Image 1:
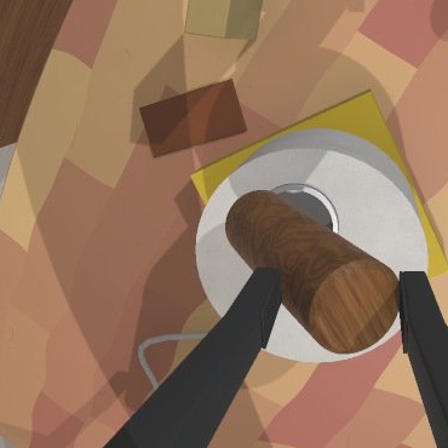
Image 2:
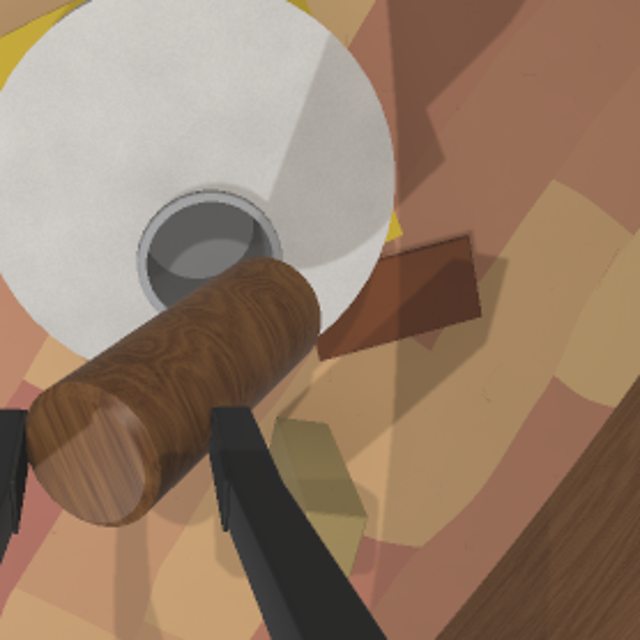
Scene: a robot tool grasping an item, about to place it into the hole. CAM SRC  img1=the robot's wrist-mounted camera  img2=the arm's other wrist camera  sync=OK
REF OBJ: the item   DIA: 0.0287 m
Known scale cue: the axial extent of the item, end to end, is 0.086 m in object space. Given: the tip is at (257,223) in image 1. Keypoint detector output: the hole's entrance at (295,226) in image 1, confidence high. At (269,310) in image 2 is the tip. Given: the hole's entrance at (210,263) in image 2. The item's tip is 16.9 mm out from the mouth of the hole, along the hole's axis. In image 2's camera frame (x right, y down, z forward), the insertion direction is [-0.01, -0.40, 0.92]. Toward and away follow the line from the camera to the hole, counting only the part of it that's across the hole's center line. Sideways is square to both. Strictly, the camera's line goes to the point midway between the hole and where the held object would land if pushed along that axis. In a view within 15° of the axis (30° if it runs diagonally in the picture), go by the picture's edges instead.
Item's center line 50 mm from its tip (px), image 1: (306,265)
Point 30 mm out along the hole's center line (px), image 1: (285,252)
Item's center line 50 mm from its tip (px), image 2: (176,386)
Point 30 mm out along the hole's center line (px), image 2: (222,301)
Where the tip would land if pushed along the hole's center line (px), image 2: (260,289)
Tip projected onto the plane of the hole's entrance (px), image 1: (265,210)
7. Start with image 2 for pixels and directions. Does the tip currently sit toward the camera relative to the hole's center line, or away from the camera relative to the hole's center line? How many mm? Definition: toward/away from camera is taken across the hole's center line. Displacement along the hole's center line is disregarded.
Away, 11.3 mm
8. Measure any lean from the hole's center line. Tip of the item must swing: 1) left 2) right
1
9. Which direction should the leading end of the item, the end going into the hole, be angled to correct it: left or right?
left
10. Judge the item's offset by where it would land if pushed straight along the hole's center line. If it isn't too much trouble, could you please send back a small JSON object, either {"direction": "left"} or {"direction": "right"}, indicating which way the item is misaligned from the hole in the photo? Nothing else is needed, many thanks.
{"direction": "right"}
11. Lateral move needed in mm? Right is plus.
-9.8 mm
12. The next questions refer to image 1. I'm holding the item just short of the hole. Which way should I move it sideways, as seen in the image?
Right.
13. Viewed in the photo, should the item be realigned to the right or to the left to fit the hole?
Right
